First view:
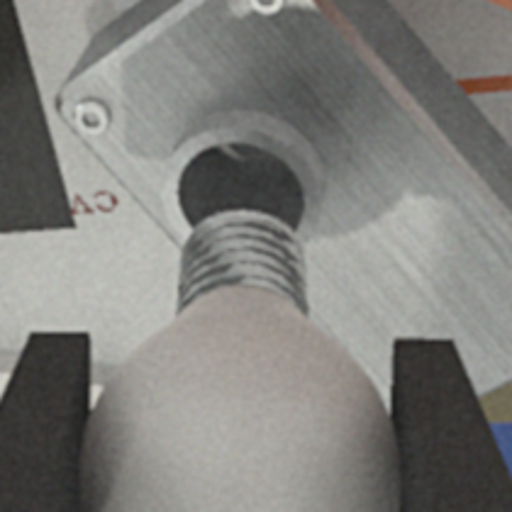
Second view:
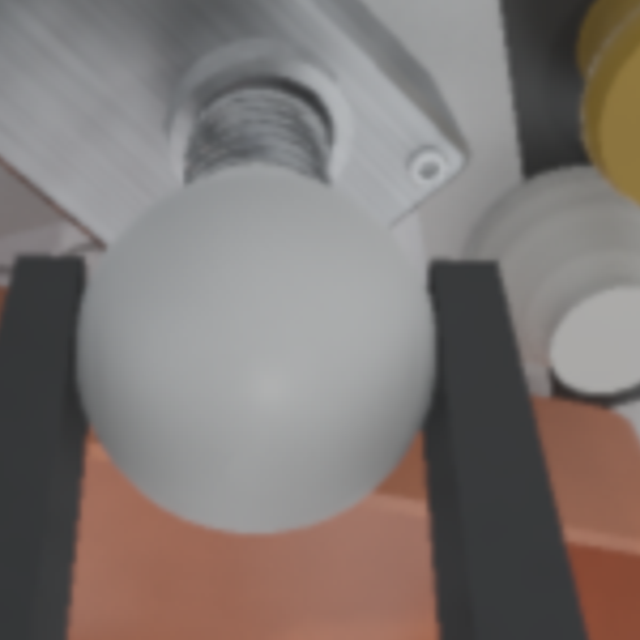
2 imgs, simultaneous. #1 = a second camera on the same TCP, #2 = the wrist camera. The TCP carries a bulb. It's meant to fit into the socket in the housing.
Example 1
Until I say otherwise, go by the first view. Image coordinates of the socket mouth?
[240, 199]

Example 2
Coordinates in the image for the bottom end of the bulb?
[243, 259]

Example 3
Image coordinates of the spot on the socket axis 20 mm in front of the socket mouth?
[212, 288]

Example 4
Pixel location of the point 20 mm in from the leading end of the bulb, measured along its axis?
[241, 362]

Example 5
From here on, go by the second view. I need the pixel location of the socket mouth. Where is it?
[262, 140]

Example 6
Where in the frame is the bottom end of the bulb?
[258, 149]

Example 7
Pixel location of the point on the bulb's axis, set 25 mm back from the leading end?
[256, 274]

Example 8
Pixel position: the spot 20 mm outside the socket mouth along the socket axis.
[291, 231]

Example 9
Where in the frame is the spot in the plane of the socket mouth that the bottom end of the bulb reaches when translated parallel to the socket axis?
[247, 114]

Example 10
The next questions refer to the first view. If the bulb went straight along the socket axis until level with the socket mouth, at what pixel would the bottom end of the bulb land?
[253, 223]

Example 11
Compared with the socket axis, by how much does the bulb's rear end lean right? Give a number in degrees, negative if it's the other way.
9.1

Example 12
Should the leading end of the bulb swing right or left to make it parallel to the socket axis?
Right

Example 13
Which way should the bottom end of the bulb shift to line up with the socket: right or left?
Left

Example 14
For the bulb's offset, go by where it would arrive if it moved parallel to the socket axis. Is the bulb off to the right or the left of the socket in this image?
The right

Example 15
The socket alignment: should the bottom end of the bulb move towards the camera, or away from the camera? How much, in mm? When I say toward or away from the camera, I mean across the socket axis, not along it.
3.2 mm towards

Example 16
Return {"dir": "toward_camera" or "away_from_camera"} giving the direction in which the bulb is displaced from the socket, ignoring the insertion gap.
{"dir": "away_from_camera"}
